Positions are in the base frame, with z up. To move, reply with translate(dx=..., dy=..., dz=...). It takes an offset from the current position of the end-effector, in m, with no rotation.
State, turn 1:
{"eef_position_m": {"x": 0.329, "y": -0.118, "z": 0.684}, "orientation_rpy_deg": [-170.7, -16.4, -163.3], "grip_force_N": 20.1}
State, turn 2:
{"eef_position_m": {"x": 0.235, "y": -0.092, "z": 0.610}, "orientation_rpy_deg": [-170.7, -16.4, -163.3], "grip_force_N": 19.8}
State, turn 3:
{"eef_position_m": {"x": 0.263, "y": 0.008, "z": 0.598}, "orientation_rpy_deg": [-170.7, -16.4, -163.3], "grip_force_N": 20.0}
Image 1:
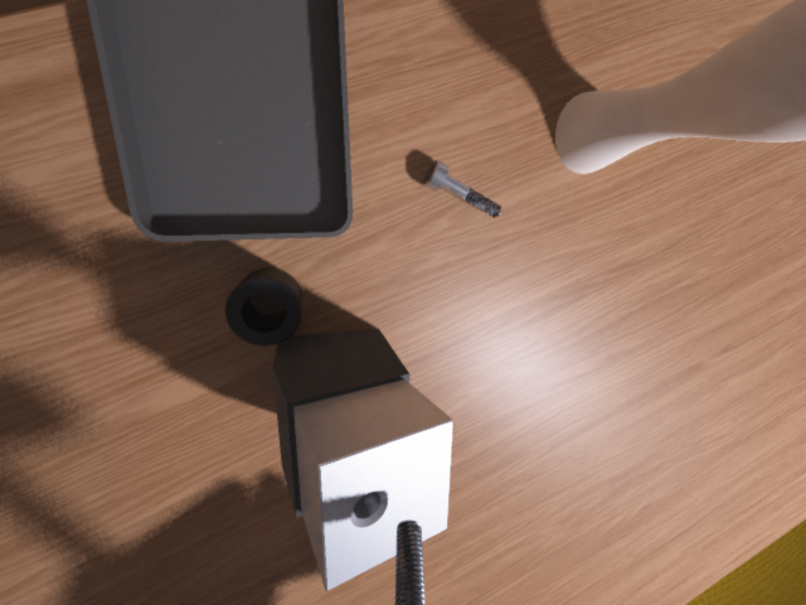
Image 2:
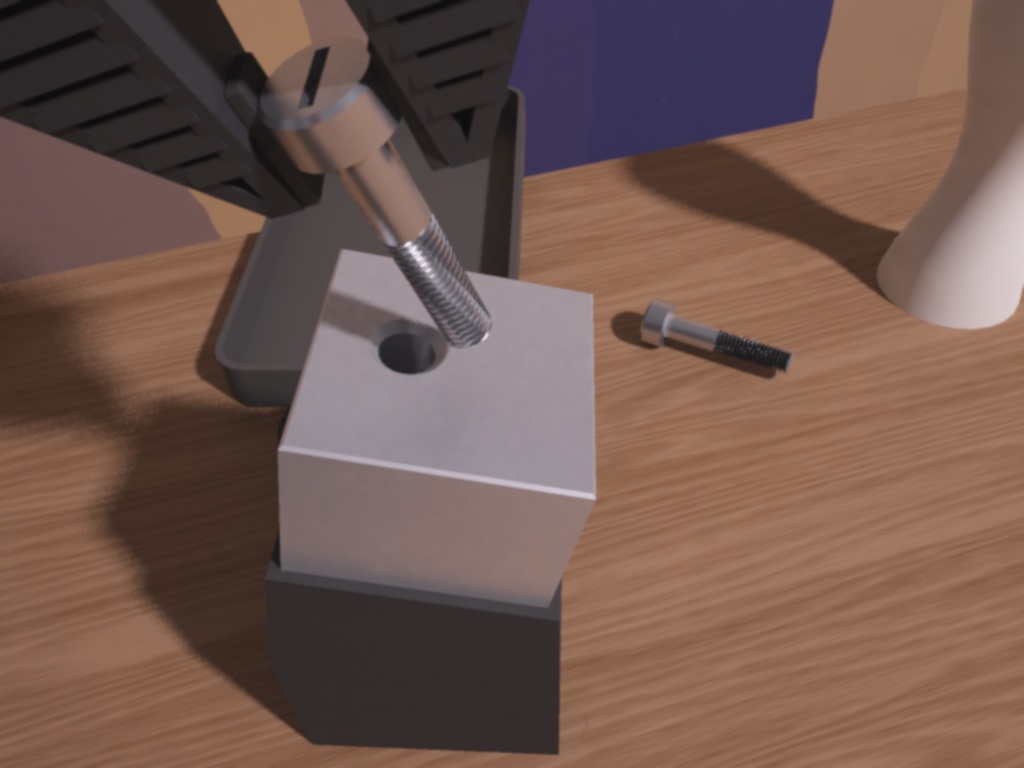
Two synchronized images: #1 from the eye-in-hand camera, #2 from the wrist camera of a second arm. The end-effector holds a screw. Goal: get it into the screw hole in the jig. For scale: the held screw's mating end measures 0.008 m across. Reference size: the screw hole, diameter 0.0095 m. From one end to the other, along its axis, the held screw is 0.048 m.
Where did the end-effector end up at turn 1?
{"x": 0.329, "y": -0.118, "z": 0.684}
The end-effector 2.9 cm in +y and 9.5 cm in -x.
translate(dx=-0.095, dy=0.029, dz=0.000)
